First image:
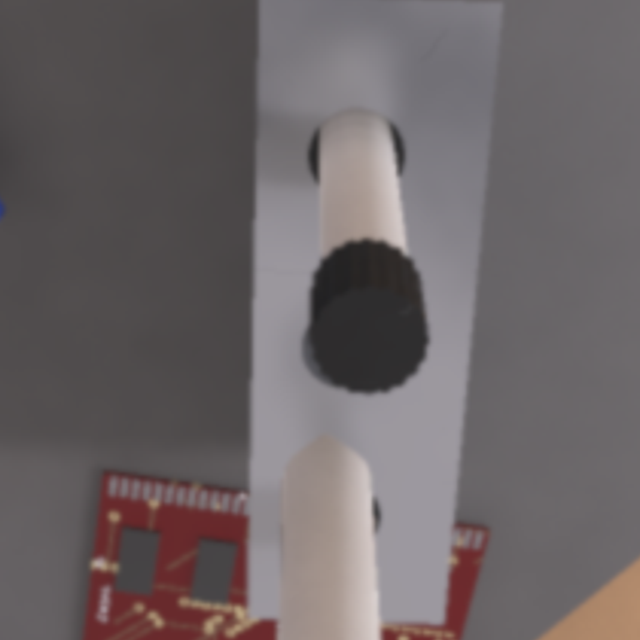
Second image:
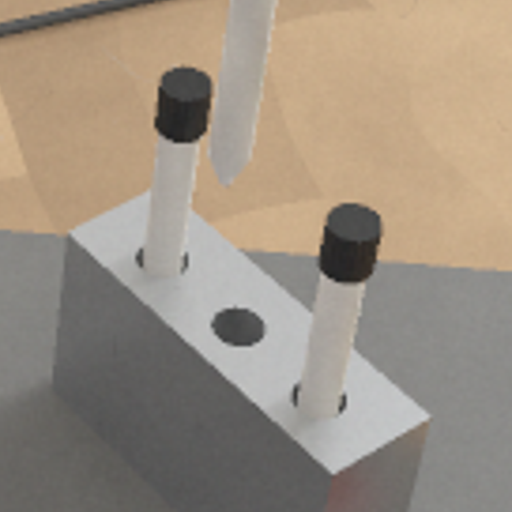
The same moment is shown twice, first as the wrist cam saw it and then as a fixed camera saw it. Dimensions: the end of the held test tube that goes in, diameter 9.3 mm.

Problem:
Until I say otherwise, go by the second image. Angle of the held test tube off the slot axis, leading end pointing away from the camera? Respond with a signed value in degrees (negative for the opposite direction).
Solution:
0.0

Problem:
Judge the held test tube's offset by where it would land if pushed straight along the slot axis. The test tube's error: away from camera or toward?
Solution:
Away from the camera.

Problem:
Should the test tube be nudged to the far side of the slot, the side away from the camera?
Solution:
No

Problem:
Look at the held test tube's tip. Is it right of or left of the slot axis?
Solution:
Left

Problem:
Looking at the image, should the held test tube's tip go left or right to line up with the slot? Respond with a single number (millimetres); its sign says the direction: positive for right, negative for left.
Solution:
8.0
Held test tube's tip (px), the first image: (325, 443)
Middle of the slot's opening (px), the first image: (346, 347)
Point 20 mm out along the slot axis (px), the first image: (349, 417)
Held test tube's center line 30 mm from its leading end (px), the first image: (328, 594)
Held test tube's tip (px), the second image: (224, 182)
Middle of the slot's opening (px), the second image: (238, 327)
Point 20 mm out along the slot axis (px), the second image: (249, 265)
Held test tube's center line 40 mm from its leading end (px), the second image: (246, 42)
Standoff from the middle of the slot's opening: 41.1 mm
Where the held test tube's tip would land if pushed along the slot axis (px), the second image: (204, 313)
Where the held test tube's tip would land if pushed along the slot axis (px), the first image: (323, 293)
